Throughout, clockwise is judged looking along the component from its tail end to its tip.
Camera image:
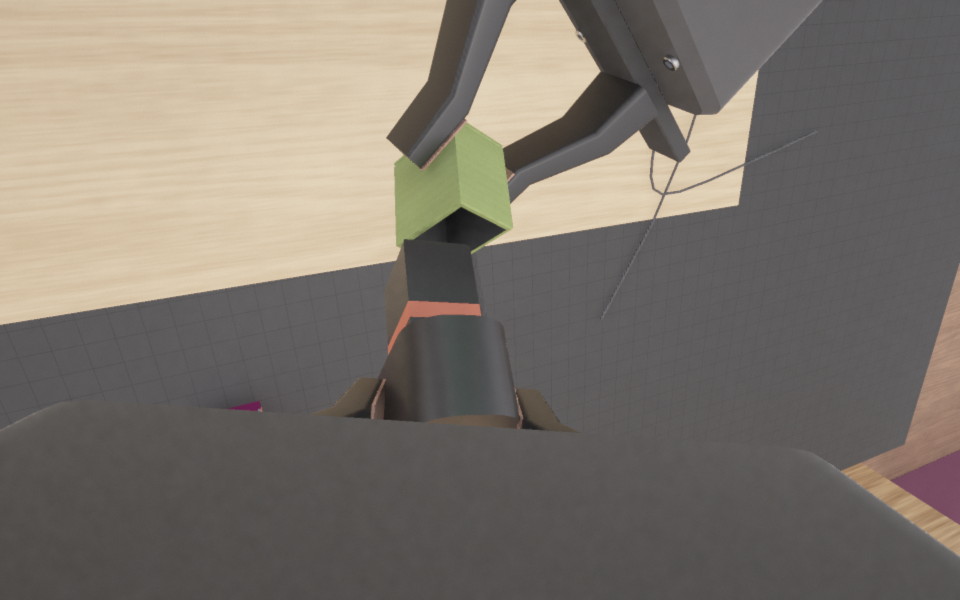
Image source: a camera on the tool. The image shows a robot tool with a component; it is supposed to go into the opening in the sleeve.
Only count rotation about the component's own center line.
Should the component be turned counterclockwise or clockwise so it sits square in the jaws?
counterclockwise

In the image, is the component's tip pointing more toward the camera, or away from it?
away
